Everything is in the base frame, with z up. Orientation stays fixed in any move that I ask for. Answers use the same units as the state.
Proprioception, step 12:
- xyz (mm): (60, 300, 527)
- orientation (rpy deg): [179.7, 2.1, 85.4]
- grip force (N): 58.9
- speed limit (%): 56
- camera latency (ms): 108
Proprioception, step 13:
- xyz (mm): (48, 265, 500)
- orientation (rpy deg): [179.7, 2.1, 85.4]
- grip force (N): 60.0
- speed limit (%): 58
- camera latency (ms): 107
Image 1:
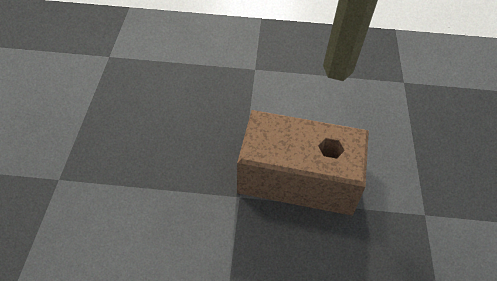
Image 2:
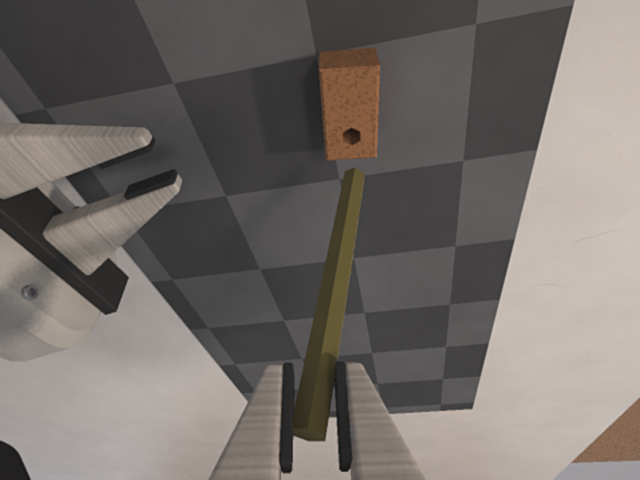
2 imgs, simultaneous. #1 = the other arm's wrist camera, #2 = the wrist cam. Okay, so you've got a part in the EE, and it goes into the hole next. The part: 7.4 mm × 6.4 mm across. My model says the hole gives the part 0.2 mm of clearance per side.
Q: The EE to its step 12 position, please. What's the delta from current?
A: (12, 35, 27)

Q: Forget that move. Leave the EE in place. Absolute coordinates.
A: (48, 265, 500)

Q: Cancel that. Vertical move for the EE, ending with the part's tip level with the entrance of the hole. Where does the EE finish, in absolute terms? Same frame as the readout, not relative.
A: (48, 265, 468)
